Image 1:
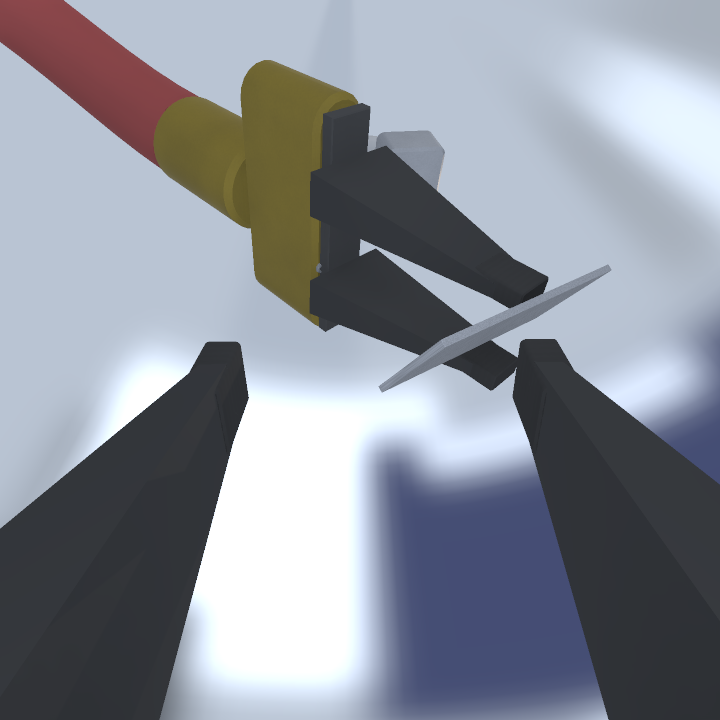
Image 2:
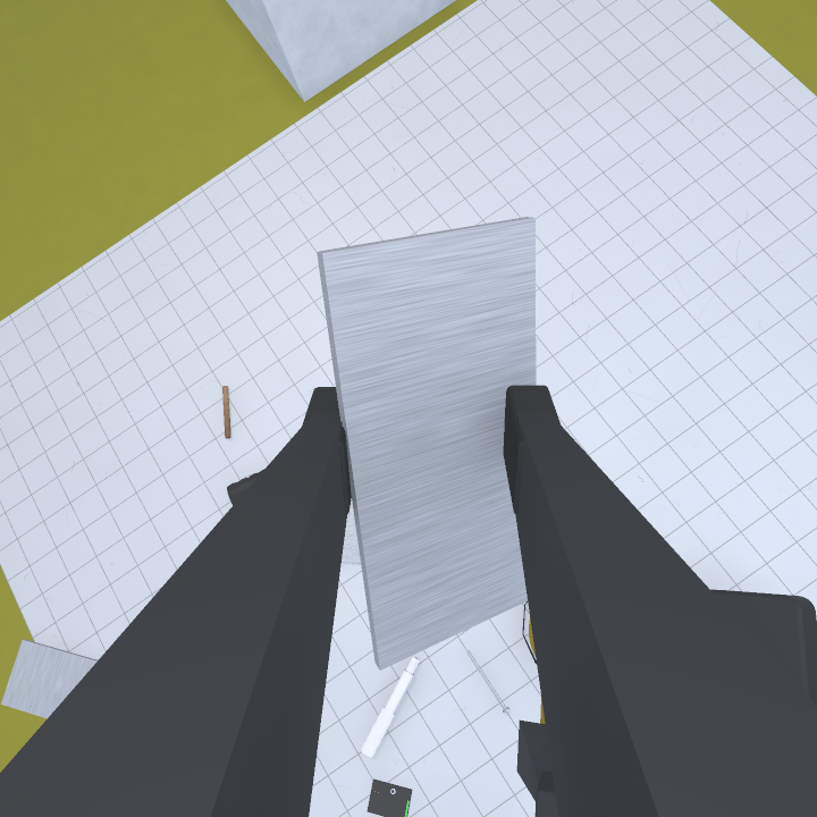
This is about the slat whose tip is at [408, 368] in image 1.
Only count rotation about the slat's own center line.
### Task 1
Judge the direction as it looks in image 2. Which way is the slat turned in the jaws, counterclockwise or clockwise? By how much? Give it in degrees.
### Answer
Counterclockwise, 30 degrees

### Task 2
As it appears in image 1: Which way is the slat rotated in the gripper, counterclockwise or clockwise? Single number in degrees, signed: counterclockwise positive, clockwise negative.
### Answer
-30

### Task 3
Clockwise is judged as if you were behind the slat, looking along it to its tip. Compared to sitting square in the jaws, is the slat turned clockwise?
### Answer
No

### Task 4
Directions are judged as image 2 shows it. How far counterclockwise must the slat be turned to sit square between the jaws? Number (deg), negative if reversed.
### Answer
-30
